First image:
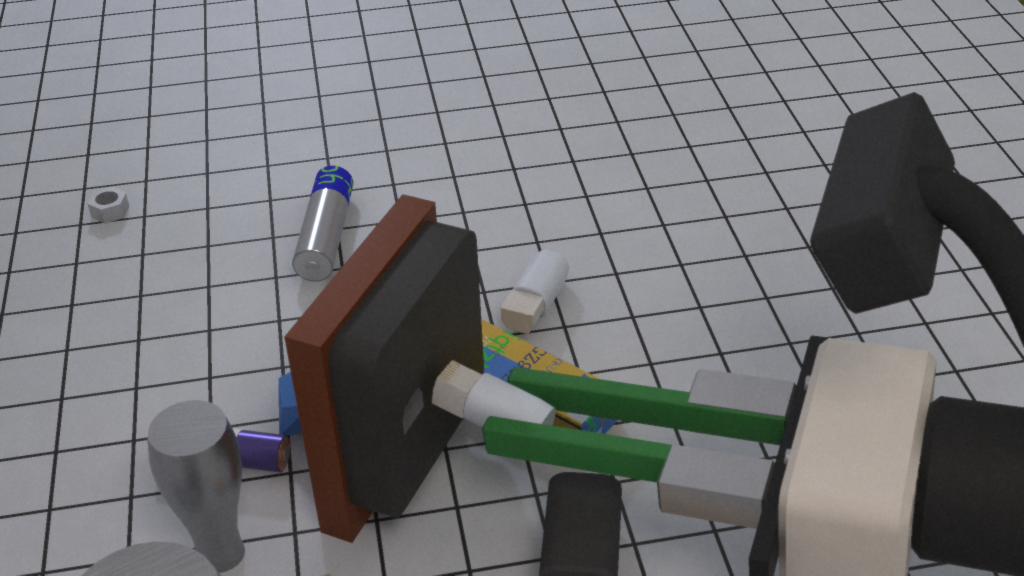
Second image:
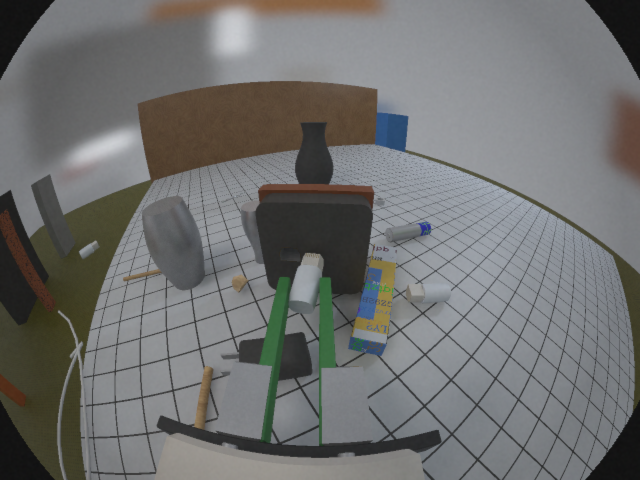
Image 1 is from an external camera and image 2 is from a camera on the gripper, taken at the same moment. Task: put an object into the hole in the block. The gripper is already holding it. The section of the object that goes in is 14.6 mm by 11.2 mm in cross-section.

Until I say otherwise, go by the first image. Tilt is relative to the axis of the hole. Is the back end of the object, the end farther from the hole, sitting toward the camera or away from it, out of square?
Away from it
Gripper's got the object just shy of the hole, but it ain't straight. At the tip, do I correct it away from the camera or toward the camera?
Away
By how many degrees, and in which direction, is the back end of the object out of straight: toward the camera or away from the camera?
3°, away from the camera
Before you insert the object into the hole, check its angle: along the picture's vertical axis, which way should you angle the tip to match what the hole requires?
Down
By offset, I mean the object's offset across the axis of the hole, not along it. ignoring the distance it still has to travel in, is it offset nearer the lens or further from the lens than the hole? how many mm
further from the lens, 12.0 mm
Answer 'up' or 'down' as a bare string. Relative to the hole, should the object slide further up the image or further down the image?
down
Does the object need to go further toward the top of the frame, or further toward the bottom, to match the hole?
Further toward the bottom
